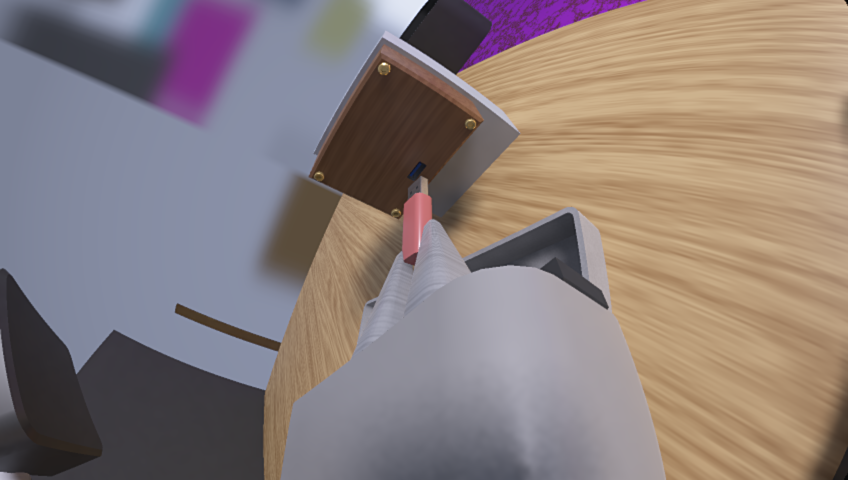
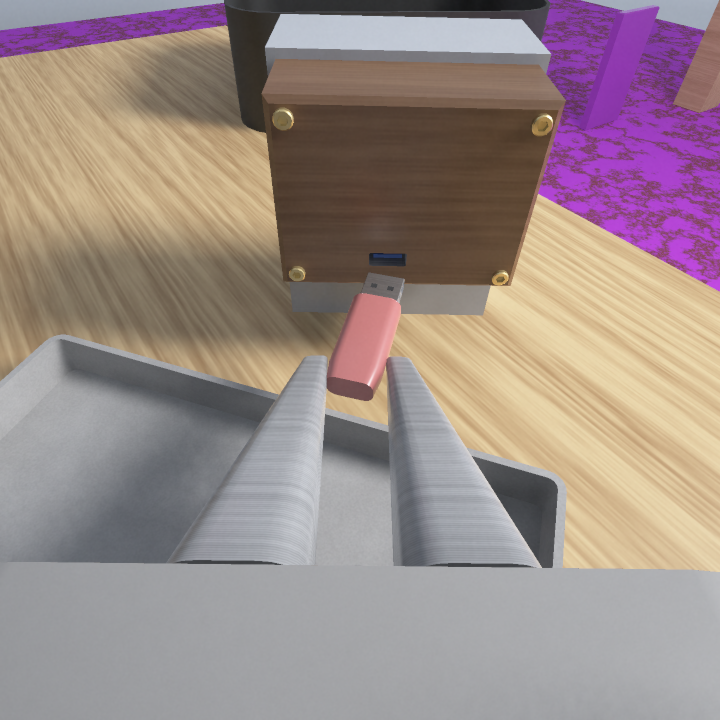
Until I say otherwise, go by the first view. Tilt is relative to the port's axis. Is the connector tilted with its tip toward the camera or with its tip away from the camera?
It's tilted 15° with its tip toward the camera.
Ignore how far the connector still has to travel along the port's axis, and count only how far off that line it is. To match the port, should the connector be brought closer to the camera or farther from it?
Closer
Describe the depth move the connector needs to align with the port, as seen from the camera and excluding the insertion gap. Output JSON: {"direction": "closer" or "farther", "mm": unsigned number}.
{"direction": "closer", "mm": 1.0}
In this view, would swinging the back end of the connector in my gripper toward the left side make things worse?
Yes
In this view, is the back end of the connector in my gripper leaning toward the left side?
Yes
